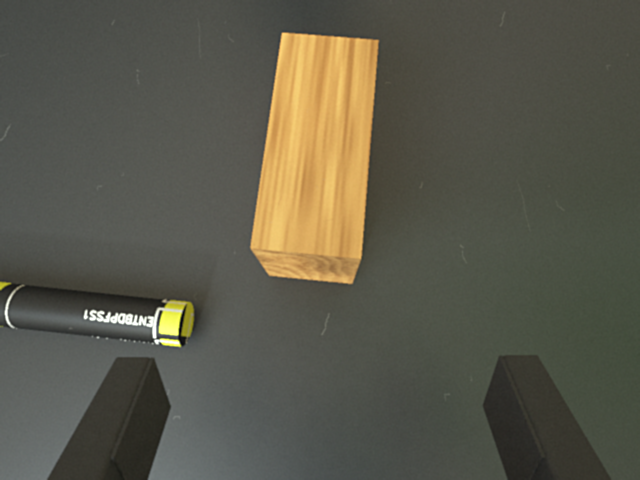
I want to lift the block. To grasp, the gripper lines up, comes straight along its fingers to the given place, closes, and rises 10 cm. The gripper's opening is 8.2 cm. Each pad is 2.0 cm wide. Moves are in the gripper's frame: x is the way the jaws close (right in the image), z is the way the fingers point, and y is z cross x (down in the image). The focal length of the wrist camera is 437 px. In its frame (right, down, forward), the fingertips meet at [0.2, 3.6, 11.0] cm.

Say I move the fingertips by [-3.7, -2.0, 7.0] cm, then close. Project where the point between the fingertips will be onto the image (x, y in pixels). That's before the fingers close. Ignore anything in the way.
[219, 182]

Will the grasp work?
No

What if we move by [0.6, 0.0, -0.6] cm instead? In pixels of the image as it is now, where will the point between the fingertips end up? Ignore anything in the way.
[350, 403]
